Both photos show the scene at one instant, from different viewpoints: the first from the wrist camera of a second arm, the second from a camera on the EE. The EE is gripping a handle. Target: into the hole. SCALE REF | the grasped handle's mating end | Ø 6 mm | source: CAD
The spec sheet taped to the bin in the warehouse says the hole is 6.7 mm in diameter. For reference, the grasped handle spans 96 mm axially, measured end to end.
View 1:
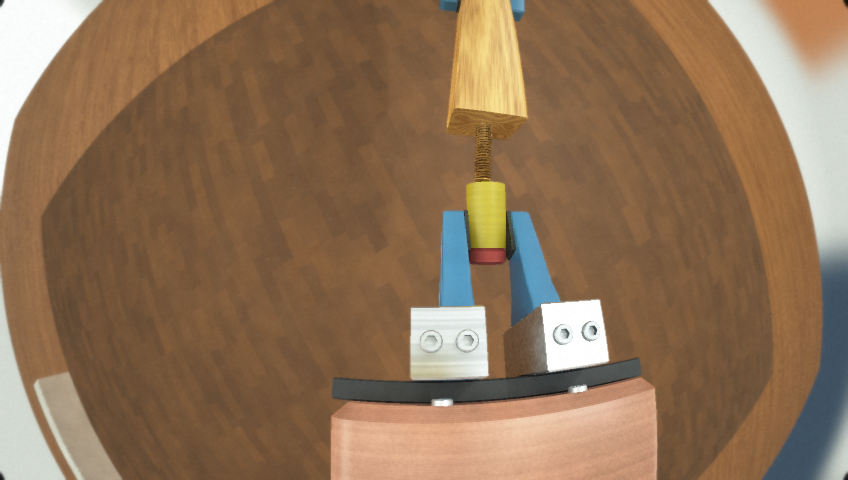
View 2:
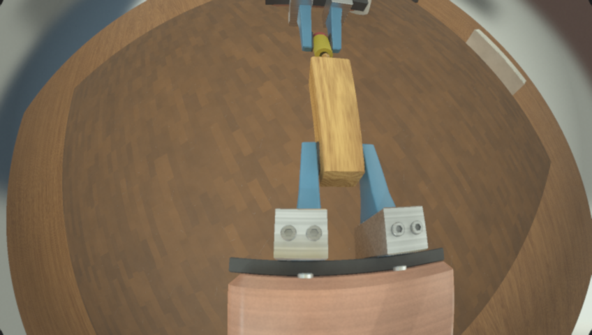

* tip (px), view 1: [482, 180]
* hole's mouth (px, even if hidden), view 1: [485, 185]
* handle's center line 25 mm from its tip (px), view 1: [484, 114]
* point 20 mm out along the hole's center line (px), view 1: [483, 131]
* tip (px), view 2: [325, 56]
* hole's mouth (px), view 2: [323, 55]
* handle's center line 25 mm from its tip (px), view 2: [329, 77]
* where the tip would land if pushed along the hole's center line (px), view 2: [325, 55]
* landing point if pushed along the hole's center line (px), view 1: [482, 185]

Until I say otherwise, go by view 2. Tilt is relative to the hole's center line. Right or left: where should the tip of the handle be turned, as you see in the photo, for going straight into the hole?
left

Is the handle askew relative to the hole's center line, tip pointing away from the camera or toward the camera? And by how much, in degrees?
away, 2°

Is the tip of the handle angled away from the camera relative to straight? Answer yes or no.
yes
